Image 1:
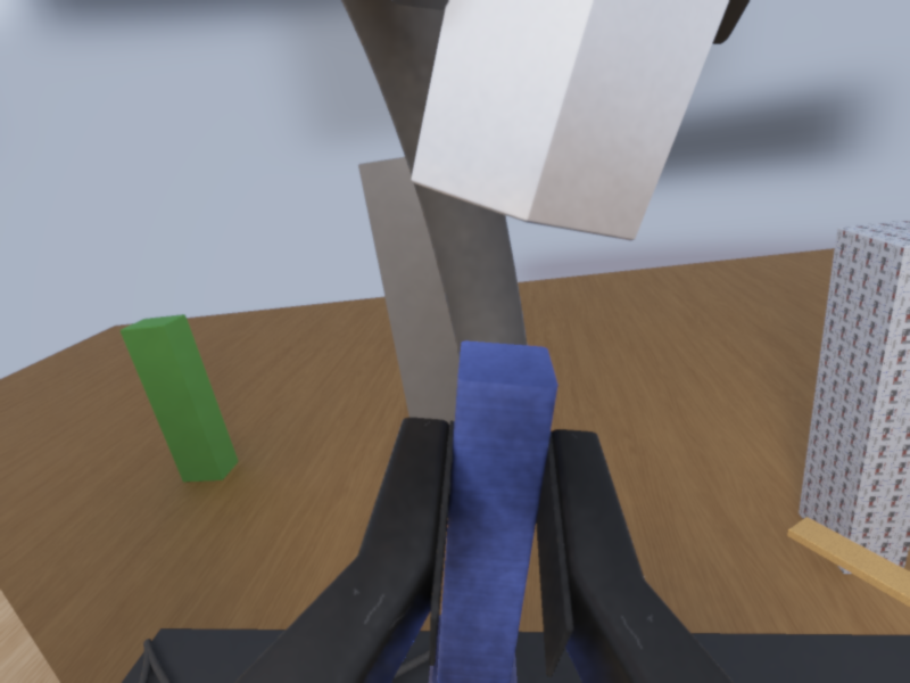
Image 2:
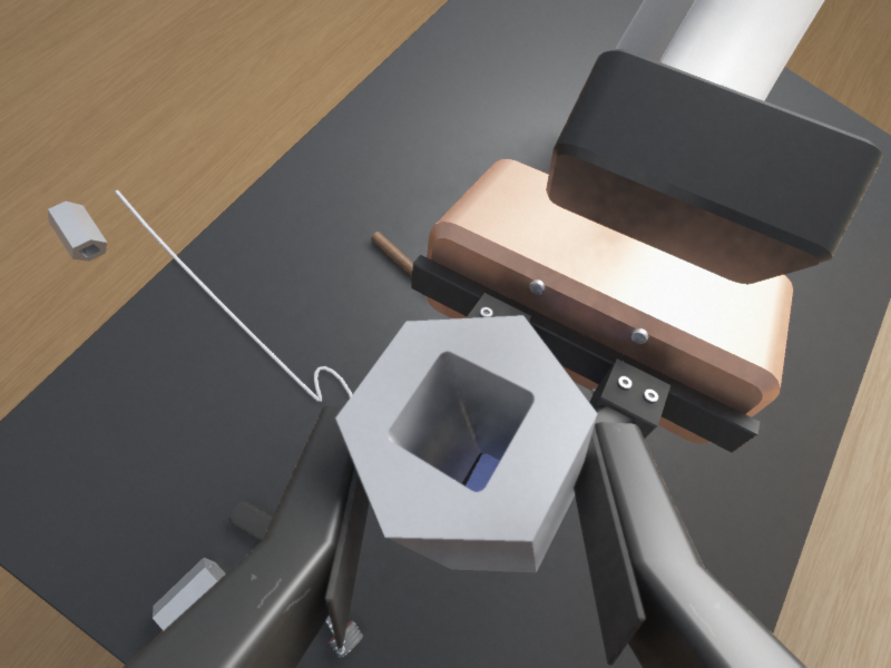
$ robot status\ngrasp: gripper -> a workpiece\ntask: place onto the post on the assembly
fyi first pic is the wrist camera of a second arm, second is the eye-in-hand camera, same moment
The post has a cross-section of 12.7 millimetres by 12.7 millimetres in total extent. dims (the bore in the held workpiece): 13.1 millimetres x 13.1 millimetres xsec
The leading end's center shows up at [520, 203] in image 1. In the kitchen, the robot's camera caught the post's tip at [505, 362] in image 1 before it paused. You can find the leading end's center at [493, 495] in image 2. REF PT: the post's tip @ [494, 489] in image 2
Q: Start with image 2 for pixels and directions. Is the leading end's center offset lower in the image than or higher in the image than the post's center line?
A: lower

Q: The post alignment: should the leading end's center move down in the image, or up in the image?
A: up

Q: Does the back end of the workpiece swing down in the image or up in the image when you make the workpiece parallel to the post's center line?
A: down

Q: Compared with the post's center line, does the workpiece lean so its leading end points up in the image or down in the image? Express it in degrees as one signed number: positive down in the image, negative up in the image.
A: +5

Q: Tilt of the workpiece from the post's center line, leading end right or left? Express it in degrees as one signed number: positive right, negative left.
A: +9

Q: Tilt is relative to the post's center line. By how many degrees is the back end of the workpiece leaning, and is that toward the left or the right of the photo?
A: 9°, toward the left.

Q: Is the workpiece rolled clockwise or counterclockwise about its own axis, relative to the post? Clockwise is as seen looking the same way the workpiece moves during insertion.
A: clockwise

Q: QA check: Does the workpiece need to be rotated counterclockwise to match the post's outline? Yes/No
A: Yes

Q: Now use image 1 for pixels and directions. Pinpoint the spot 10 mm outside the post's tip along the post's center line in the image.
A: [513, 292]

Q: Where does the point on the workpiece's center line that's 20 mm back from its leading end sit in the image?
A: [571, 26]

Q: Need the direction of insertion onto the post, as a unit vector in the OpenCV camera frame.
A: [-0.06, 0.92, 0.40]

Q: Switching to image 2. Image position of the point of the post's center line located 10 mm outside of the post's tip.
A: [498, 483]

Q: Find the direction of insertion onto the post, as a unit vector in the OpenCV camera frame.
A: [0.01, 0.42, 0.91]

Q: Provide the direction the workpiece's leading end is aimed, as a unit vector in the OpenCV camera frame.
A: [0.17, 0.49, 0.85]

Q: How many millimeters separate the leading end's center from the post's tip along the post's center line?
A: 20.5 mm

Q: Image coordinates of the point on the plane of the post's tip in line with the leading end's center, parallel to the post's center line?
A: [486, 506]

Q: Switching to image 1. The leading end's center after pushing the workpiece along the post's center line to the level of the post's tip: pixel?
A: [504, 349]

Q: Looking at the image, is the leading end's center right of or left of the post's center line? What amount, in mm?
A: left, 0.4 mm

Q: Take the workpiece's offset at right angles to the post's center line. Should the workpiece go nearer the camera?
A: Yes
